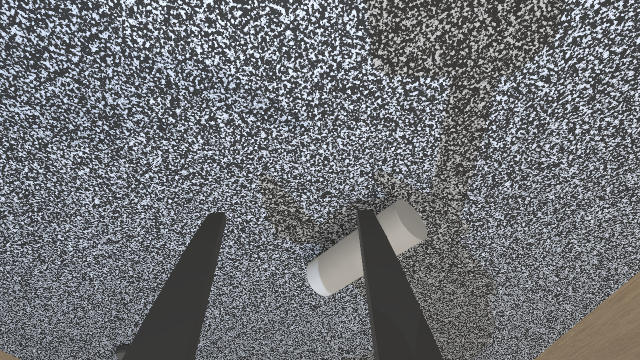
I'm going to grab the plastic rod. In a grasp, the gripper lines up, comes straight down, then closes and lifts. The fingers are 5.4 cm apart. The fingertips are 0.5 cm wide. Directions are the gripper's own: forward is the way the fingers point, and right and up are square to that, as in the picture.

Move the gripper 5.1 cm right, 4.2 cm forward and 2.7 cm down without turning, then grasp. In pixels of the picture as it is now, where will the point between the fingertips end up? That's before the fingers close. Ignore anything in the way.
(388, 185)

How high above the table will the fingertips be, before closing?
0.2 cm

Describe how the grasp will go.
The fingers miss it, and close on air.

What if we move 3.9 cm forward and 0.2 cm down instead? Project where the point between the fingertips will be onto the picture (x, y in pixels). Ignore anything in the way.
(295, 156)

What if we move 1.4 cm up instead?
(289, 190)
